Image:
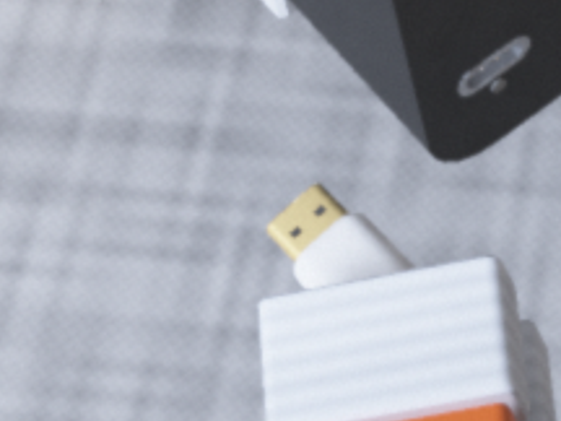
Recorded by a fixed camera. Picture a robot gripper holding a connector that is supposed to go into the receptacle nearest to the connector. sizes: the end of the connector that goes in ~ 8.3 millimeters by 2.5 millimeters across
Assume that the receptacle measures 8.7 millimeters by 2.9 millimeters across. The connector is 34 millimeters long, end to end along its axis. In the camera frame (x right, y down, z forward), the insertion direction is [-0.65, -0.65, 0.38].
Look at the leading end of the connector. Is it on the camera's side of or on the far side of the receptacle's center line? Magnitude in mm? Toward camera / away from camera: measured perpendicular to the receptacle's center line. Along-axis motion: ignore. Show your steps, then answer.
Tip at (293, 207), receptacle at (494, 65)
Gap along the axis ≈ 0.3 mm
Pushed straight in, it lands at (292, 205)
Its miss has a component of 31.0 px towards the camera
Scale that way ≈ 3.97 px/mm
Offset = 31.0 / 3.97 = 7.8 mm
Final answer: 7.8 mm to the camera's side
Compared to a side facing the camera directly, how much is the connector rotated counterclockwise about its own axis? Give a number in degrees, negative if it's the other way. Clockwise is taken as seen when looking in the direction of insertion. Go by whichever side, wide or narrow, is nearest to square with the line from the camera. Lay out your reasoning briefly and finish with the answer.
Across its tip, its midline runs from (266, 230) to (320, 183)
Square to the camera, that would run from (266, 231) to (319, 182)
So it's rolled about 2° clockwise
Final answer: -2
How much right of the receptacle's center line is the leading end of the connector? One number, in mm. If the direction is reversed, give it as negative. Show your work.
Tip at (293, 207), receptacle at (494, 65)
Gap along the axis ≈ 0.3 mm
Pushed straight in, it lands at (292, 205)
Its miss has a component of 243.4 px left
Scale that way ≈ 8.55 px/mm
Offset = 243.4 / 8.55 = 28.5 mm
Final answer: -28.5
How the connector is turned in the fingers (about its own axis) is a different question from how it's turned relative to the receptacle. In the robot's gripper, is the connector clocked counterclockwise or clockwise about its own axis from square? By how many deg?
2° counterclockwise
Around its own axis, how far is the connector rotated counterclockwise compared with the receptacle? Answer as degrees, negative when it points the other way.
9
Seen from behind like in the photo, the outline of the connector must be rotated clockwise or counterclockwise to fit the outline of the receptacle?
clockwise
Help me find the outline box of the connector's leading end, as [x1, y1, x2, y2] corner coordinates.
[265, 182, 321, 232]
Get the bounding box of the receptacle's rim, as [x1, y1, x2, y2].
[465, 43, 522, 88]
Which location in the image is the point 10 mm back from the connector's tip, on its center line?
(346, 263)
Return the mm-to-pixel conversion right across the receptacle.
8.4
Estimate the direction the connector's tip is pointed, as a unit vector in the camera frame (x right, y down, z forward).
[-0.68, -0.63, 0.38]
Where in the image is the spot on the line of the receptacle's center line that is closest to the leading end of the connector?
(495, 67)
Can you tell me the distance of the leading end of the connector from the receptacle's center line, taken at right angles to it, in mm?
29.5
